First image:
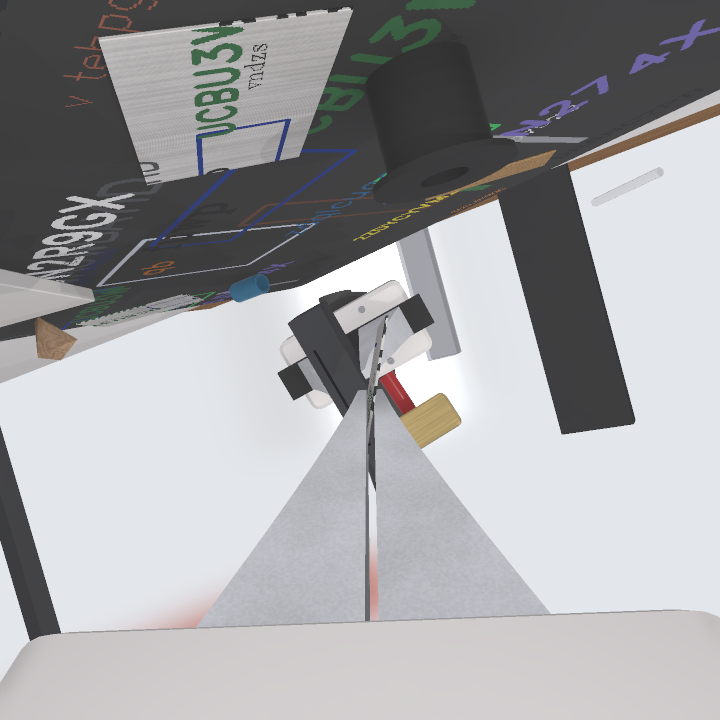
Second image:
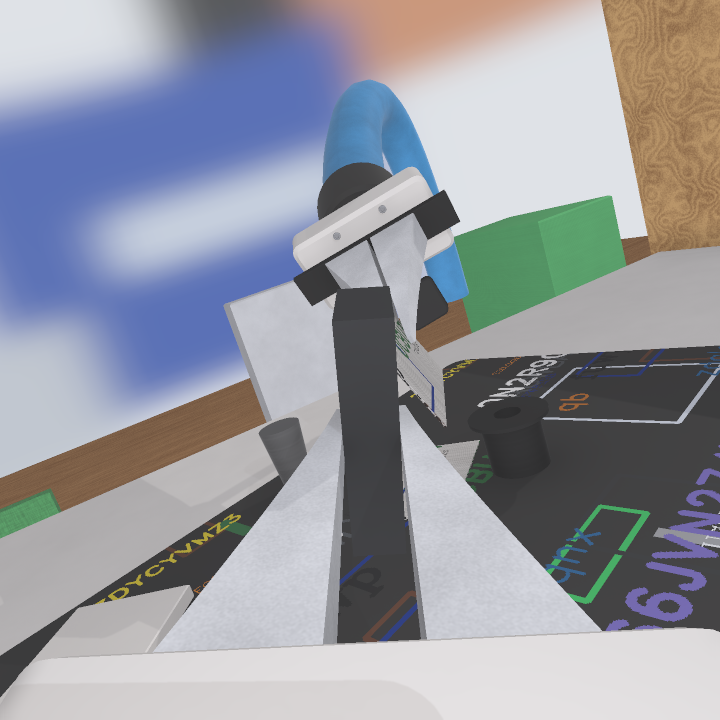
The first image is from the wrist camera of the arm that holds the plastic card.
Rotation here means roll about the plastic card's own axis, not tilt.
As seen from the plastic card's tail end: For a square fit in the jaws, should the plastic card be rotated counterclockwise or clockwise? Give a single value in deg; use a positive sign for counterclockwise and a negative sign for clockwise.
12
